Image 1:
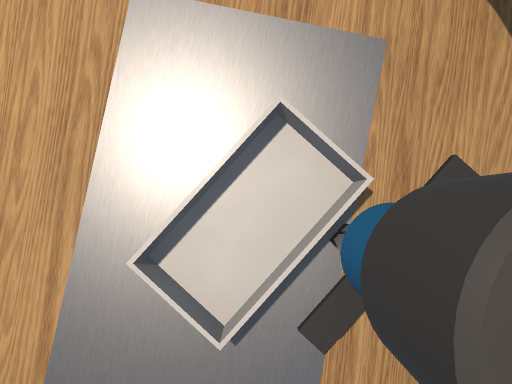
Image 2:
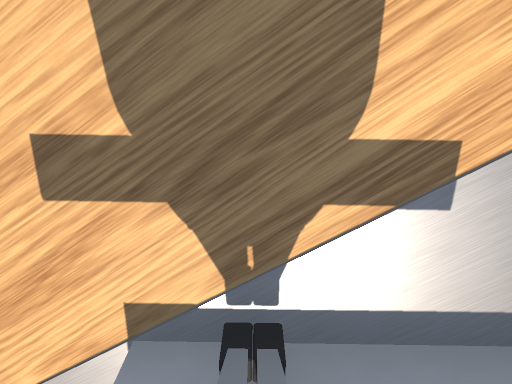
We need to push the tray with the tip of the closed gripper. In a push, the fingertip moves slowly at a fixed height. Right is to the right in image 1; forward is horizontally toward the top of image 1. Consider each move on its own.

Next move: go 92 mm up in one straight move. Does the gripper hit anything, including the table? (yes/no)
no

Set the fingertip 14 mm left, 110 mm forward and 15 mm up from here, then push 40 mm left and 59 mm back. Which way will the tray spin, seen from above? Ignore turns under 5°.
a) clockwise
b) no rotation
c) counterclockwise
b

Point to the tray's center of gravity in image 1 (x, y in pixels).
(250, 219)
